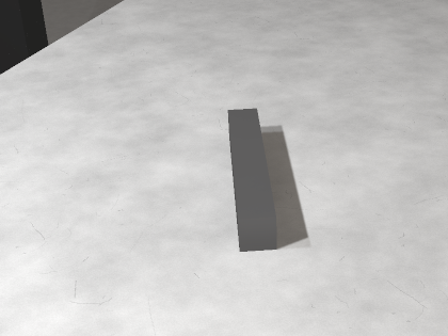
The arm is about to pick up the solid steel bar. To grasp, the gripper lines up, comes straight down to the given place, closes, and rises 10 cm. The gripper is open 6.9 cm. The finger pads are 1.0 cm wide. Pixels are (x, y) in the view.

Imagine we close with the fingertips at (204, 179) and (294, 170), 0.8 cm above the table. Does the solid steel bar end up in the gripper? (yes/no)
yes
